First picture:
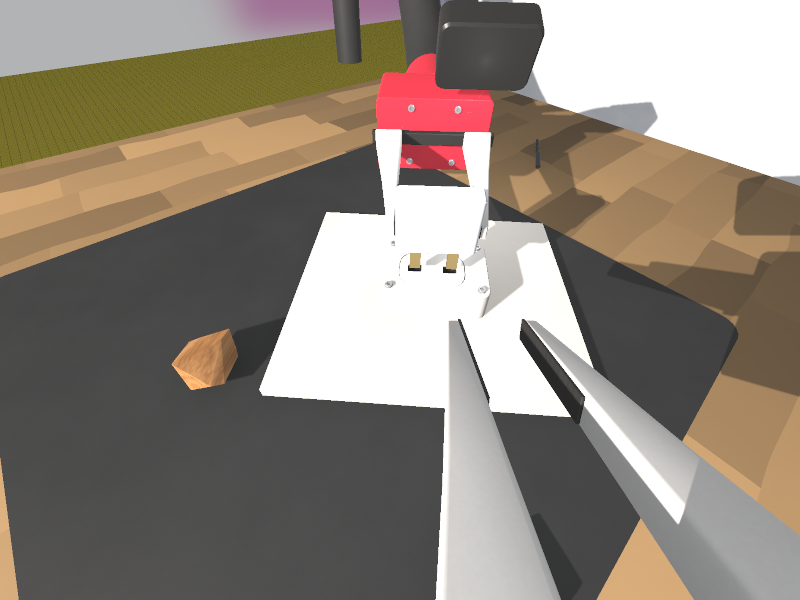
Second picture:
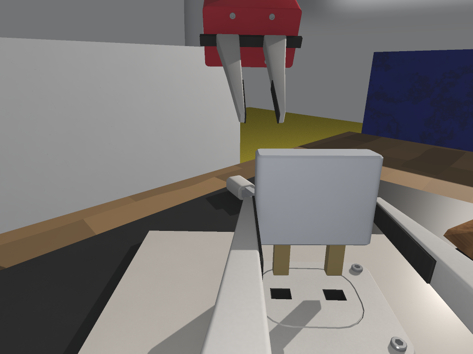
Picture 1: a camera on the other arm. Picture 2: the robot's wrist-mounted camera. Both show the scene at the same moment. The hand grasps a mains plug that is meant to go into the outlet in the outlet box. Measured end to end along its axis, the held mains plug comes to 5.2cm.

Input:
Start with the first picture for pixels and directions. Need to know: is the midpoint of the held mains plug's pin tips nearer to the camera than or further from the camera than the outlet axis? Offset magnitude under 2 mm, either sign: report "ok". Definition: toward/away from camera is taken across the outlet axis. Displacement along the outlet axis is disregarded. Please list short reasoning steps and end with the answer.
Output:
The first picture: bottom at (432, 266), outlet at (432, 269)
The second picture: bottom at (306, 273), outlet at (307, 294)
Let g be the gap along the axis, d the offset away from the first picture's camera, and s the offset to the right in the first picture
s ≈ 0.3 mm
In the first picture it looks 1.4 mm out along the axis: 0.74 g + 0.67 d = 1.4
In the second picture it looks 8.1 mm out along the axis: 0.75 g - 0.65 d - 0.13 s = 8.1
Solving: g = 6.5 mm, d = -5.1 mm
Answer: Nearer
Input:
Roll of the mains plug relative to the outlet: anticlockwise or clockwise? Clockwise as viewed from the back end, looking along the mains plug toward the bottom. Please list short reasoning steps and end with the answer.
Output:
Across its bottom, its midline runs from (409, 266) to (456, 267)
Matched to the outlet, that would run from (409, 265) to (456, 268)
So it's rolled about 2° anticlockwise
Answer: Anticlockwise
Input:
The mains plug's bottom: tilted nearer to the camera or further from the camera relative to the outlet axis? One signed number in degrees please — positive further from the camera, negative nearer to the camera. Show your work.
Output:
Bottom at (432, 266)
50 mm back along its center line: (440, 196)
If it were straight, that would be at (440, 192)
The difference has a component of 3.6 px nearer to the camera
At about 1.06 px/mm, that's 3.6 / 1.06 = 3.4 mm
Its back end leans asin(3.4 / 50) = 4° that way, so its bottom points further from the camera
Answer: 4
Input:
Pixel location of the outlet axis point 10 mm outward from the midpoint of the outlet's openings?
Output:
(433, 256)
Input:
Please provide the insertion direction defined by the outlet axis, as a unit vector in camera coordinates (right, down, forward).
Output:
[-0.02, 0.68, 0.73]
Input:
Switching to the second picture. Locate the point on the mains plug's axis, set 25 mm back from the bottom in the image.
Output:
(311, 219)
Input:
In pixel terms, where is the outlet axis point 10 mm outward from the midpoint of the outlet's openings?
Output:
(309, 274)
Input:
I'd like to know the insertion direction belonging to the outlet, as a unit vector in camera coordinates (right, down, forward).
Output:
[0.00, 0.93, 0.36]
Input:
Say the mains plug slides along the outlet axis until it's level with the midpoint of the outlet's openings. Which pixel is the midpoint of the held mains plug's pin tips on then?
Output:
(305, 285)
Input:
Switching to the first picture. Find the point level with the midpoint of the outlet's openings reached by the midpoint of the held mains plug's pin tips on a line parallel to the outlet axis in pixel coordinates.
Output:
(432, 274)
